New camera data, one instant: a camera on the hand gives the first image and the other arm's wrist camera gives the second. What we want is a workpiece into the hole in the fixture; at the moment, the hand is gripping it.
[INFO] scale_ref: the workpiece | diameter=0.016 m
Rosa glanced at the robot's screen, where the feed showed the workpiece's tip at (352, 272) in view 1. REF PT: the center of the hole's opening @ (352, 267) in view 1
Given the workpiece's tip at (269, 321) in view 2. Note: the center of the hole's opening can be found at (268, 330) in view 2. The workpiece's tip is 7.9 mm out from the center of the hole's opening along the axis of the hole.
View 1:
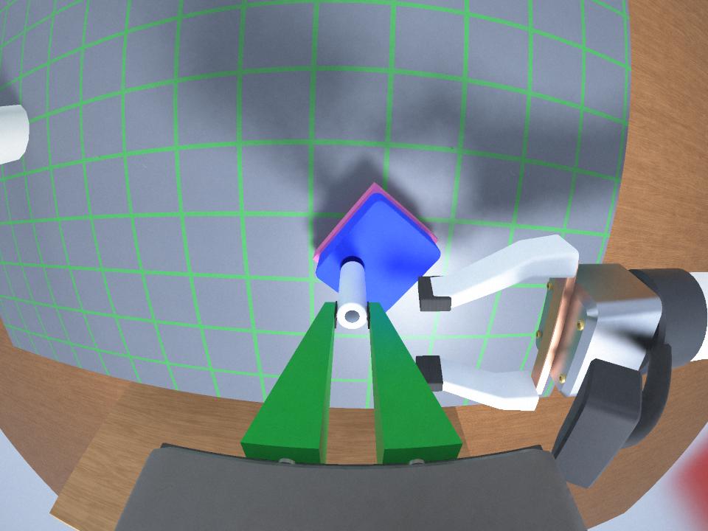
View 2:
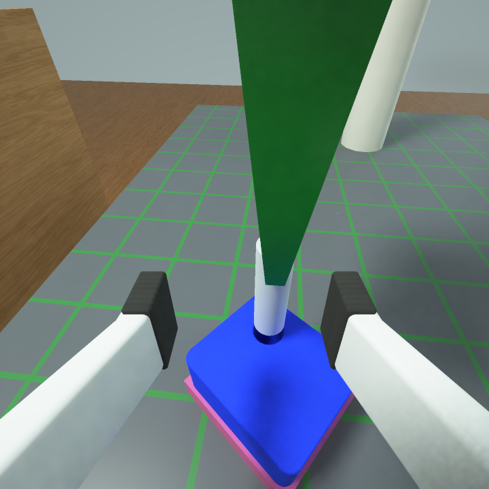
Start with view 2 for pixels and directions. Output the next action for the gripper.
It's lined up and straight, so slide it straight in.
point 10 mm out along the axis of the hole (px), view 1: (352, 273)
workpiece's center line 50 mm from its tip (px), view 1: (352, 311)
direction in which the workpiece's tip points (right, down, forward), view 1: [0.00, -0.40, 0.92]
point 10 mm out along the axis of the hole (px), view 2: (269, 319)
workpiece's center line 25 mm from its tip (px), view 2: (271, 291)
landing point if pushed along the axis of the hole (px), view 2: (268, 330)
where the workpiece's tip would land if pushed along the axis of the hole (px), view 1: (352, 267)
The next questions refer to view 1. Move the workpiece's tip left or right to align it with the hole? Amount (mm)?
0 mm
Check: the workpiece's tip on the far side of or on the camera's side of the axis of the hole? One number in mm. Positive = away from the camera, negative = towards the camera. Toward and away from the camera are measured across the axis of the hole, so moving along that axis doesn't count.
0
